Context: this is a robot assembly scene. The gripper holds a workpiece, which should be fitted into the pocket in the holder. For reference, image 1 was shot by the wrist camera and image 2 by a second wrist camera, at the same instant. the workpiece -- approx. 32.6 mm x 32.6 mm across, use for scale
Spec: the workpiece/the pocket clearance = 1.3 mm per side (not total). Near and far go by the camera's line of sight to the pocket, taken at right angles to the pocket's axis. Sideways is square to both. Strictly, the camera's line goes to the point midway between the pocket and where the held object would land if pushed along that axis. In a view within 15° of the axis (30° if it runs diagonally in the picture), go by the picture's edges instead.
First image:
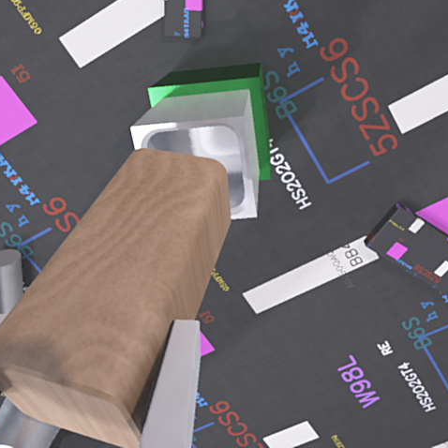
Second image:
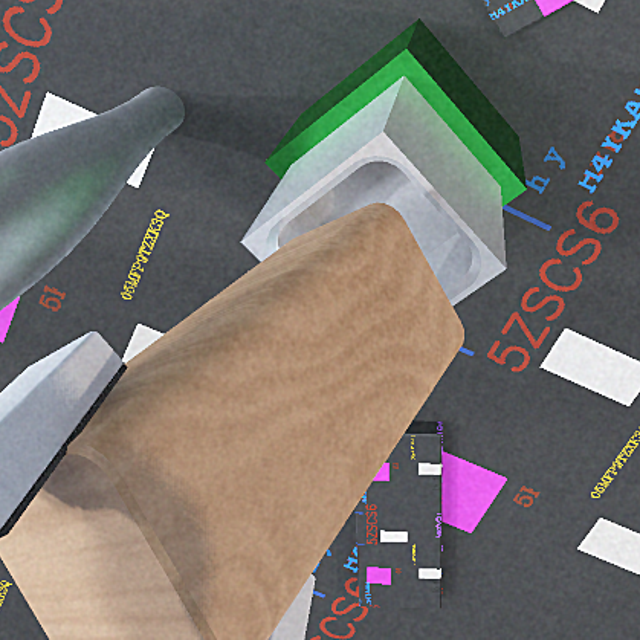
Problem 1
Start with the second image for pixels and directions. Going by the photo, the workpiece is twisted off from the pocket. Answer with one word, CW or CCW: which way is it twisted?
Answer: CW
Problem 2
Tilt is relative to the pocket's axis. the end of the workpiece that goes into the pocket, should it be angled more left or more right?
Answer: left
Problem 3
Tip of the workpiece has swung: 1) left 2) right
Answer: 2
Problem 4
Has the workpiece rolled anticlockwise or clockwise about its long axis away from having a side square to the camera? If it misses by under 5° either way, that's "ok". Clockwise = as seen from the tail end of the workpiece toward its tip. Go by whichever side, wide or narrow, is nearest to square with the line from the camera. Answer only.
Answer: clockwise
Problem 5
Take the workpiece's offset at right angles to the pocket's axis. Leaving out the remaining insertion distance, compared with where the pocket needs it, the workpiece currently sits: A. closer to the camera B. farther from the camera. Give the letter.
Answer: A
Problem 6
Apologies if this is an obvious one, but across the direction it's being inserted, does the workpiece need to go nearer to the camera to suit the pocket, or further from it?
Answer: further
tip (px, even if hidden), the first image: (184, 187)
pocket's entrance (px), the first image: (195, 173)
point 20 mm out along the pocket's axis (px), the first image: (185, 200)
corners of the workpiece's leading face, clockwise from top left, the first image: (132, 146), (224, 160), (230, 225), (150, 210)
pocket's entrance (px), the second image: (373, 255)
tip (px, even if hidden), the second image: (371, 291)
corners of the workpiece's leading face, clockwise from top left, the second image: (281, 246), (391, 197), (471, 341), (353, 375)
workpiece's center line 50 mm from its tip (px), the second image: (178, 491)
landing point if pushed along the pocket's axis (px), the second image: (383, 246)
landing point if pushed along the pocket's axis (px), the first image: (193, 166)
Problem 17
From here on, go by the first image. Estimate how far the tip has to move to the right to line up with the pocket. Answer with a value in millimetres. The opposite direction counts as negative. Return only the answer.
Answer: 1.9
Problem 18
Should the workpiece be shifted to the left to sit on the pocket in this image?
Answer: No
